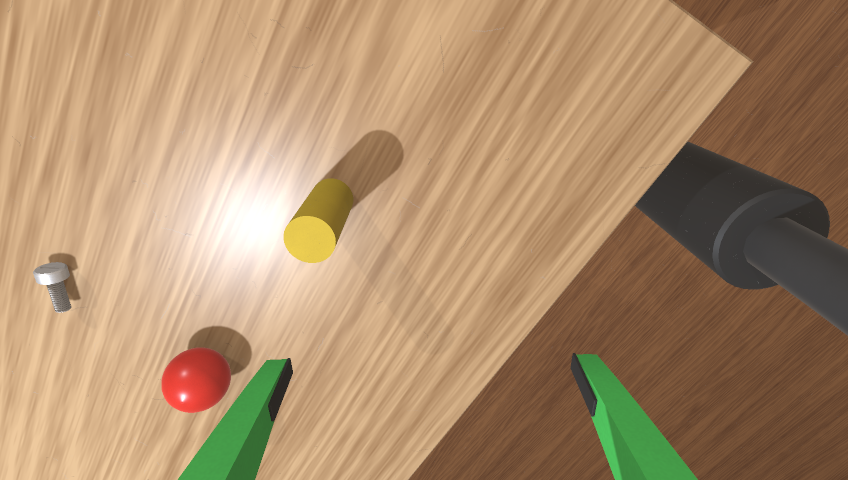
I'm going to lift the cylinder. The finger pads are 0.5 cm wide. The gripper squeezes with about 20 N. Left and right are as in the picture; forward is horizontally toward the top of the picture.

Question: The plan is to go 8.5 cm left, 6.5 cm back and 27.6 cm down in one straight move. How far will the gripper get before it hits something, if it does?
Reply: About 17.7 cm
